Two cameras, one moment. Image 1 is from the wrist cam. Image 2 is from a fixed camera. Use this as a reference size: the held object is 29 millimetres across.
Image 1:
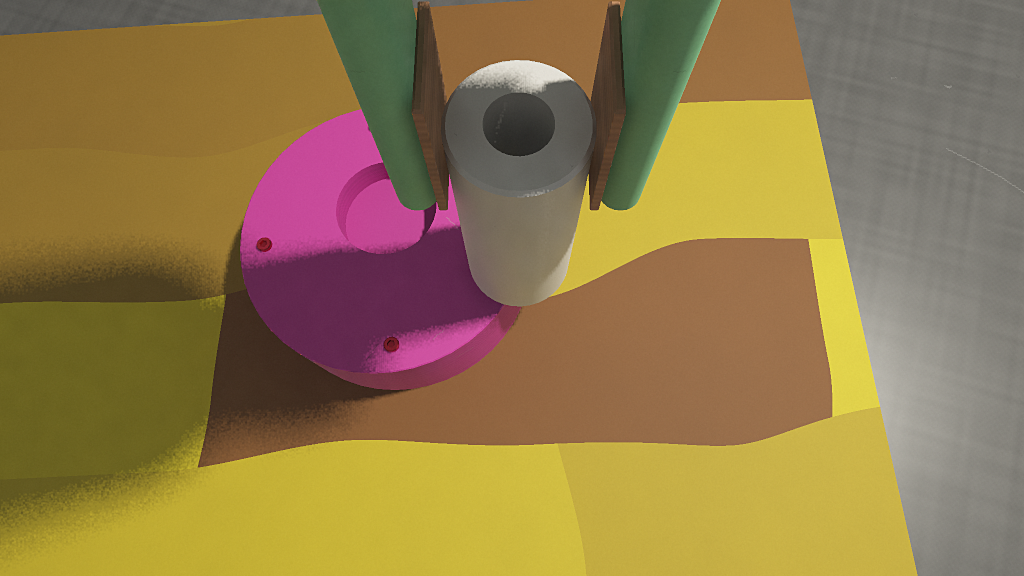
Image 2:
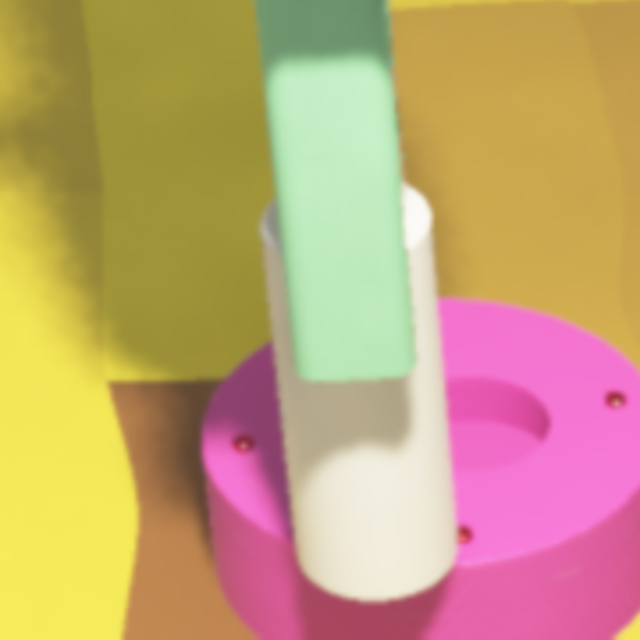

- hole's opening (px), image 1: (386, 206)
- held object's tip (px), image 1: (518, 258)
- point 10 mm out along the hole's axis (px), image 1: (378, 191)
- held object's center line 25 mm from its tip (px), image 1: (518, 224)
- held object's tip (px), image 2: (377, 546)
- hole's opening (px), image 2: (469, 423)
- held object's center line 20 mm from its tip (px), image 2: (368, 457)
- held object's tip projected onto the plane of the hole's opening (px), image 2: (378, 557)
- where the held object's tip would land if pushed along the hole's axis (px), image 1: (519, 261)
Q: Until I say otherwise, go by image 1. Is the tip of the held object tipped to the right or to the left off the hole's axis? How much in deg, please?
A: left, 2°
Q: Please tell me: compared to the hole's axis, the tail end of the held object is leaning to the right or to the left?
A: right
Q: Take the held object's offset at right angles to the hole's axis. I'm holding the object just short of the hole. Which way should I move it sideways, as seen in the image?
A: Left.
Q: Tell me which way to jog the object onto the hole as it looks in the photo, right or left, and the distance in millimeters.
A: Left, 32.3 millimeters
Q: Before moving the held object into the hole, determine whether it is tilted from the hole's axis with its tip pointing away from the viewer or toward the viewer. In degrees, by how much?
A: away, 1°
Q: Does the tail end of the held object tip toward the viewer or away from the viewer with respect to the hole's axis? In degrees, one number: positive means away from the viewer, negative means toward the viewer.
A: -1
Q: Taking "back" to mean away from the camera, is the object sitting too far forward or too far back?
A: too far forward
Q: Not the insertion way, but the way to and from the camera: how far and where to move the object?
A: 30.5 mm farther from the camera
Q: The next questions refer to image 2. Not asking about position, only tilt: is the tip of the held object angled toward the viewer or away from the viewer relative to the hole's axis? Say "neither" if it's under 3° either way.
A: neither
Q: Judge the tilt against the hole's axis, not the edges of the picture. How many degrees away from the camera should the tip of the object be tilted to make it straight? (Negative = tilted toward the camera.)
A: -2°
